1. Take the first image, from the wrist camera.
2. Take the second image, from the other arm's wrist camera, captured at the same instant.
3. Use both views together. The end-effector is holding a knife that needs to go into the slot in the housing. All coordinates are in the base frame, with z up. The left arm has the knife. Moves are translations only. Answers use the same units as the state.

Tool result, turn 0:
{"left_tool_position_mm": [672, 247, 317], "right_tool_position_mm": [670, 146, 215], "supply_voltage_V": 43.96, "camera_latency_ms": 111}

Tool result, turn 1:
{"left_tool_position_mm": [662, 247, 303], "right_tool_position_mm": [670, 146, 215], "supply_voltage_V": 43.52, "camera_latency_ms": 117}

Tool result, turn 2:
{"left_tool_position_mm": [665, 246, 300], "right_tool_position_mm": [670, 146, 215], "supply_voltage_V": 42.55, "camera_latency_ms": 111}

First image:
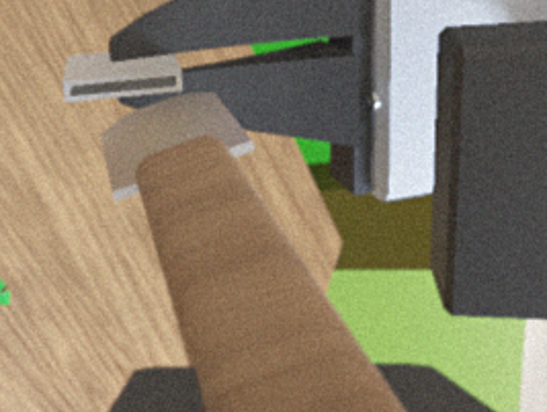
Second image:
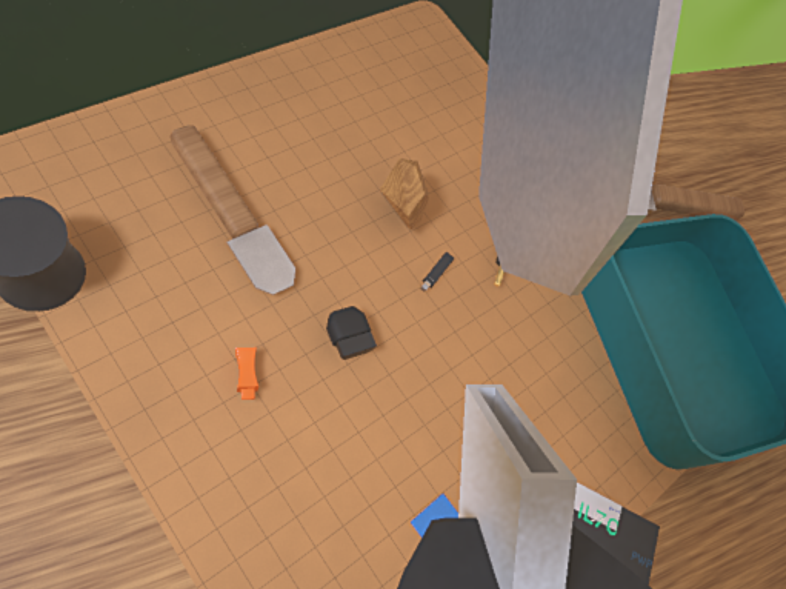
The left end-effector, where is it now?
[665, 246, 300]
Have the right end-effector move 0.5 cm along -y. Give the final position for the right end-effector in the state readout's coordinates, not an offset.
[670, 141, 215]
